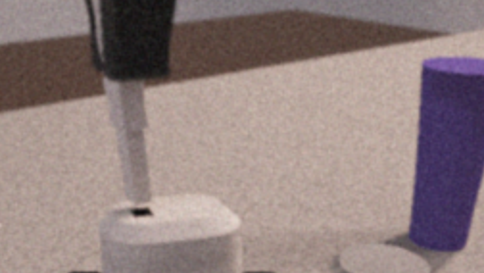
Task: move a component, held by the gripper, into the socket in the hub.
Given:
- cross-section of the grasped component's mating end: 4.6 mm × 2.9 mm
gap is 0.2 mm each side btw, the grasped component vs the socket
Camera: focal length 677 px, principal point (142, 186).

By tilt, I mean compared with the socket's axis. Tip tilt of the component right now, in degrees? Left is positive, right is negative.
-4°
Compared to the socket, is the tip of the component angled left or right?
Right.
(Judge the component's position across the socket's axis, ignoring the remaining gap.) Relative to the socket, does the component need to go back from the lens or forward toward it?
Forward toward the lens, 1.9 mm.
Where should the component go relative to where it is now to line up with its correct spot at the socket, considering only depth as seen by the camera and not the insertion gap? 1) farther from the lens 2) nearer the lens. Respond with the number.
2
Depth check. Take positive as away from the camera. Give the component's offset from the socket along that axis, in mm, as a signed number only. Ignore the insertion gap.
+1.9
